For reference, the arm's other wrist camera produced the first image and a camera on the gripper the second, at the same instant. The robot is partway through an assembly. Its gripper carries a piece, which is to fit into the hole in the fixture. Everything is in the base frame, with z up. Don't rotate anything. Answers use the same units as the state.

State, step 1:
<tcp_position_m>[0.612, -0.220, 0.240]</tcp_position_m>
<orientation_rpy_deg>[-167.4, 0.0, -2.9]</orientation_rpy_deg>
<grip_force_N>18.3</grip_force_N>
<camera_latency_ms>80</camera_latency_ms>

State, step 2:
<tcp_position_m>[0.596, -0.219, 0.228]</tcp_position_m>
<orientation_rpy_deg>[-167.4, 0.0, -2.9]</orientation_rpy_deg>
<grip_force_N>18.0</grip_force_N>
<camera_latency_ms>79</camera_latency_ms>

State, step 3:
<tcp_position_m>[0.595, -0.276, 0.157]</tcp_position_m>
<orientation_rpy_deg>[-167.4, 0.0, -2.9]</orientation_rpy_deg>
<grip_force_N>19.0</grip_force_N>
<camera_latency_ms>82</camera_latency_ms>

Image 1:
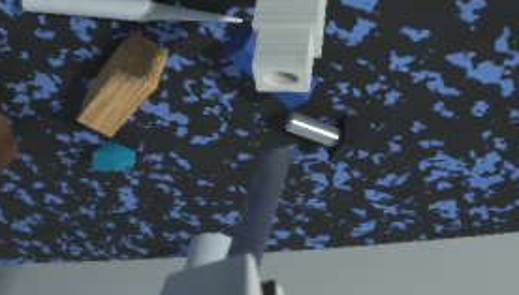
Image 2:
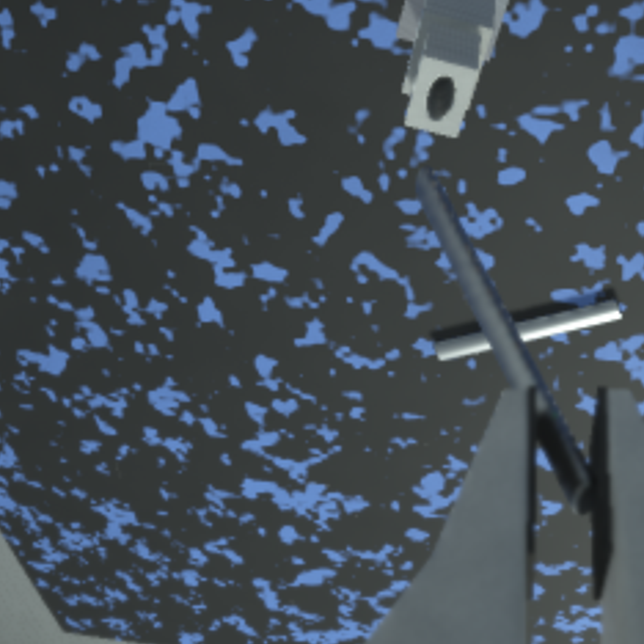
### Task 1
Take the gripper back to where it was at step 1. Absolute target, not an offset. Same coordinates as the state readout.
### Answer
[0.612, -0.220, 0.240]
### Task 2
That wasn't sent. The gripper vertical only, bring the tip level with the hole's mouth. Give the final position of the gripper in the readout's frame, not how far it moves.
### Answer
[0.595, -0.276, 0.130]
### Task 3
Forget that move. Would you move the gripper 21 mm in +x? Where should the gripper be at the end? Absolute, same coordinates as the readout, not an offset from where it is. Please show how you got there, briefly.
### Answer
Now at [0.595, -0.276, 0.157]
Move by [0.021, 0.000, 0.000]
x: 0.595 + 0.021 = 0.616
y: -0.276 + 0.000 = -0.276
z: 0.157 + 0.000 = 0.157
=> [0.616, -0.276, 0.157]
